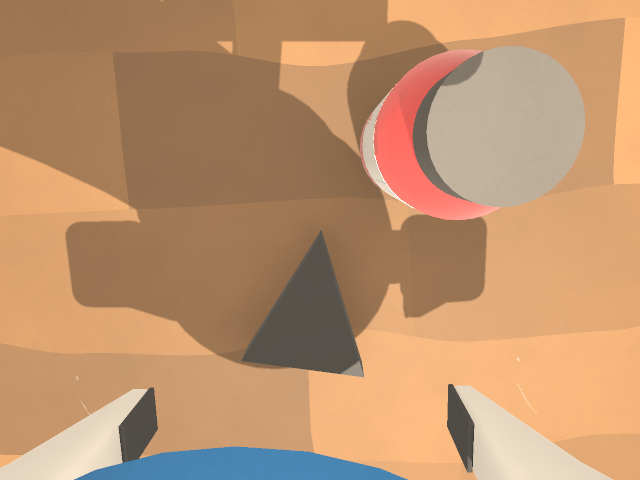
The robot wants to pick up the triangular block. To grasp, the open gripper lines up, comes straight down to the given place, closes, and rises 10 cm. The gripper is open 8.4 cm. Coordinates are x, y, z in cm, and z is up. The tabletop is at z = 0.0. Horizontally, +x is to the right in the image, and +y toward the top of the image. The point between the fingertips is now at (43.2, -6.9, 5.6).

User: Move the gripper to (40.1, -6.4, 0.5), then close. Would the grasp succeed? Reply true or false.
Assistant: false
